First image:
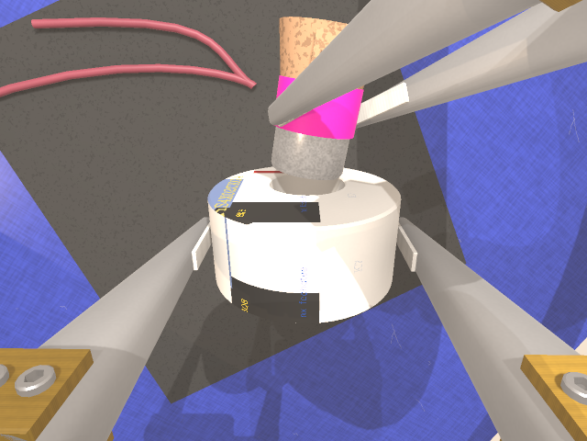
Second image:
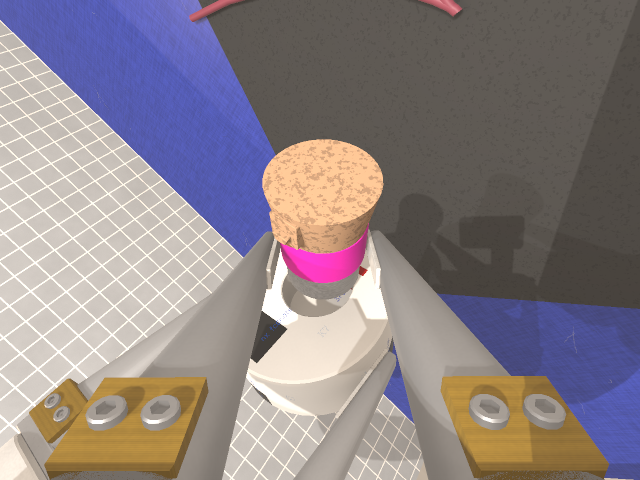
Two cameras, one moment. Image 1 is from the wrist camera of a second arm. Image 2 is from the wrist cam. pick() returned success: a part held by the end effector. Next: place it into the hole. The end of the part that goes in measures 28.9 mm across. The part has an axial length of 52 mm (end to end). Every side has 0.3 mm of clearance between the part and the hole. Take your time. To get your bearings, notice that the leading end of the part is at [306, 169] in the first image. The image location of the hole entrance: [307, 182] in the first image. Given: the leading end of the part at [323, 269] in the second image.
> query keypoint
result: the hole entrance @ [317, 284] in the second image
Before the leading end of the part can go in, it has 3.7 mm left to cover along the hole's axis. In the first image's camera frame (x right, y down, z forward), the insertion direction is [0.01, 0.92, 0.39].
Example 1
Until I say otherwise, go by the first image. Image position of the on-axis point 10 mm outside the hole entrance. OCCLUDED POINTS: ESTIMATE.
[307, 157]
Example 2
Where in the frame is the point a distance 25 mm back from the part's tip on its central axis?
[317, 105]
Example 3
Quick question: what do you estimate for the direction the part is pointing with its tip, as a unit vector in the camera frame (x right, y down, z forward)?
[-0.16, 0.92, 0.35]
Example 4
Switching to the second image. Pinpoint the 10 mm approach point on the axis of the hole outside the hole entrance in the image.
[313, 269]
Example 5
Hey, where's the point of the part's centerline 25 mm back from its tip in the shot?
[323, 231]
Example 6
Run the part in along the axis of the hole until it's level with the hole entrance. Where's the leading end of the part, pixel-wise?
[324, 275]
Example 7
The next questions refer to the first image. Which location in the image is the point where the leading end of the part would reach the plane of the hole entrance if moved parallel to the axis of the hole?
[306, 178]
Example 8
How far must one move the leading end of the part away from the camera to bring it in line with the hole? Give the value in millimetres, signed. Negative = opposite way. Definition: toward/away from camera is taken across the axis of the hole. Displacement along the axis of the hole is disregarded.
-5.3
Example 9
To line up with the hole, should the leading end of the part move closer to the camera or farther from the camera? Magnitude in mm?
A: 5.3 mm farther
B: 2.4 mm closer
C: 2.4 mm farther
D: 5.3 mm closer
D
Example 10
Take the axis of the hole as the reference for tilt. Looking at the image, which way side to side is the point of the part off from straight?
Left
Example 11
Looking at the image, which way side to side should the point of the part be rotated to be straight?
Right
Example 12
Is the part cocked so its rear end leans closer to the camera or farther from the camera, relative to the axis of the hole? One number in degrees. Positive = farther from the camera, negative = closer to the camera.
2
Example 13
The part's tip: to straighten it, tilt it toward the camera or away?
Away, by 2°.
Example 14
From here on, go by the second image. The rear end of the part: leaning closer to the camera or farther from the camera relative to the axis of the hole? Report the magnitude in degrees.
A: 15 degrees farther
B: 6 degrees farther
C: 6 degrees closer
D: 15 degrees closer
C
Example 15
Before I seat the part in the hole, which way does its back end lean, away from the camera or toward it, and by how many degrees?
Toward the camera, by 6 degrees.
